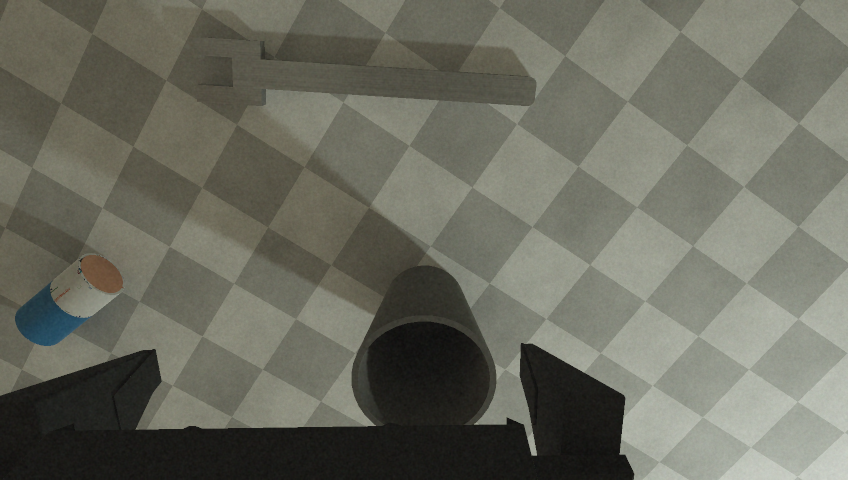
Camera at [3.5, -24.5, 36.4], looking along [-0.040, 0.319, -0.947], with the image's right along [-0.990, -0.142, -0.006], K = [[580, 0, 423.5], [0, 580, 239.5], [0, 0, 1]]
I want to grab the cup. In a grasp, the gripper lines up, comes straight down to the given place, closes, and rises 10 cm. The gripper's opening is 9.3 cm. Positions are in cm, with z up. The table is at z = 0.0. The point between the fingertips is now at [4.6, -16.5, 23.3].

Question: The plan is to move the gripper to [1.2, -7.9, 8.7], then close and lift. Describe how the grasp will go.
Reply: It's held firmly, and lifts cleanly.

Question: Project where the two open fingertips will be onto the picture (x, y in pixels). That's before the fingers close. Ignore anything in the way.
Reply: [340, 369] and [510, 366]

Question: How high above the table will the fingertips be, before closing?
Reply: 8.7 cm

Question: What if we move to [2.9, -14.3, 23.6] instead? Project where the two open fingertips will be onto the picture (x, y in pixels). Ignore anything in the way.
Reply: [217, 453] and [568, 448]

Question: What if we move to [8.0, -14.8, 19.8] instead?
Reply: [99, 341] and [388, 336]

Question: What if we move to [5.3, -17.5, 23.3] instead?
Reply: [130, 328] and [499, 322]

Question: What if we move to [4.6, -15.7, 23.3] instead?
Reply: [159, 390] and [514, 385]

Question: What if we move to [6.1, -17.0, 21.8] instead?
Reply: [128, 313] and [462, 308]

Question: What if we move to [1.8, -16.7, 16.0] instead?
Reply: [318, 269] and [565, 264]

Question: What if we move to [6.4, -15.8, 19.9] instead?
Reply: [149, 320] and [445, 315]
